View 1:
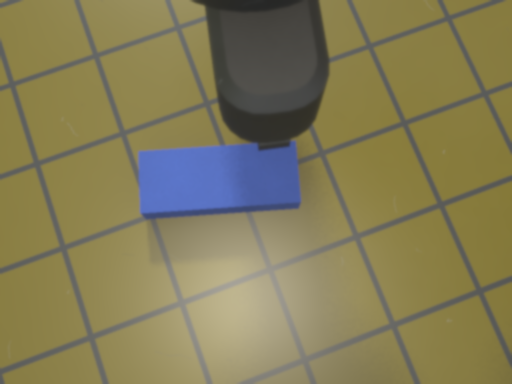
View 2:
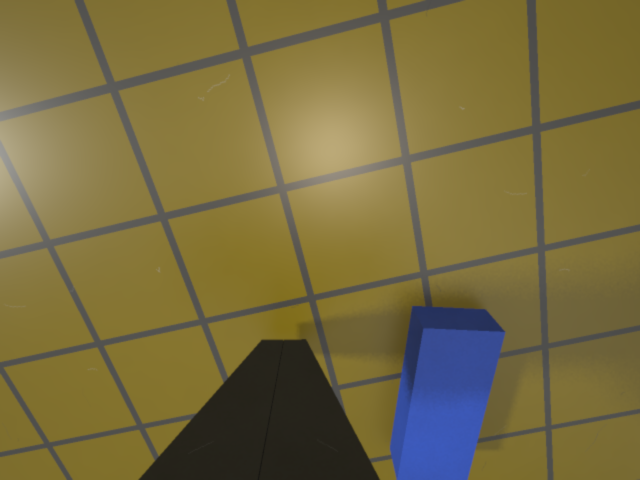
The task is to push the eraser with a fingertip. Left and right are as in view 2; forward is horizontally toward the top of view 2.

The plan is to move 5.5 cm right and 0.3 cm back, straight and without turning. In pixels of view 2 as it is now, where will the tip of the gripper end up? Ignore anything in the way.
(464, 360)

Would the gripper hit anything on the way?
Yes
